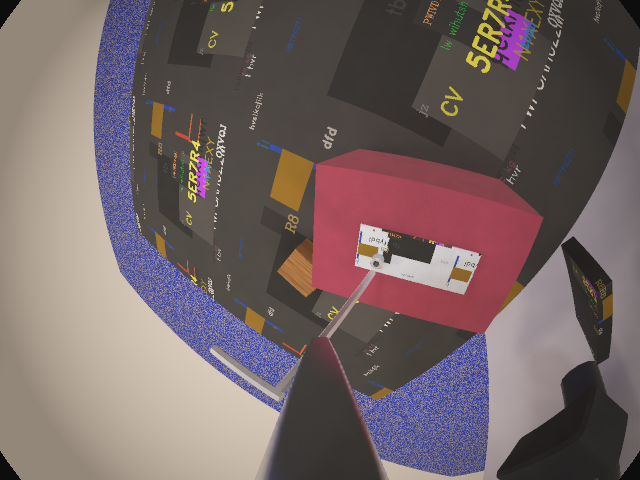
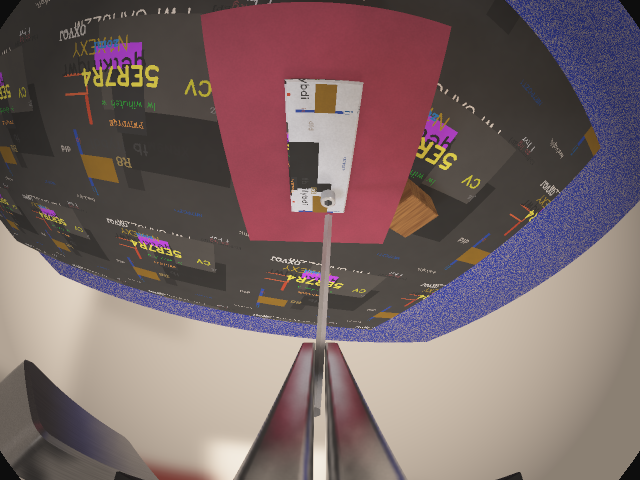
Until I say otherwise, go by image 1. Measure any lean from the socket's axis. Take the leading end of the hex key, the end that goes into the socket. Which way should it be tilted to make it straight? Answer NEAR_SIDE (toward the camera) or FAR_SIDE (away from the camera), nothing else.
NEAR_SIDE
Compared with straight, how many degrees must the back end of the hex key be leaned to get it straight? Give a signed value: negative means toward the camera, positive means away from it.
+2°
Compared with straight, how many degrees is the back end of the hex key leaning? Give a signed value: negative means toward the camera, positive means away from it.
-2°
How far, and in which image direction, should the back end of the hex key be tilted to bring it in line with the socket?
7° to the right
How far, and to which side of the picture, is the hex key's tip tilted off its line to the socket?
7° to the right
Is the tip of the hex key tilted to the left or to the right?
The tip is tilted to the right.
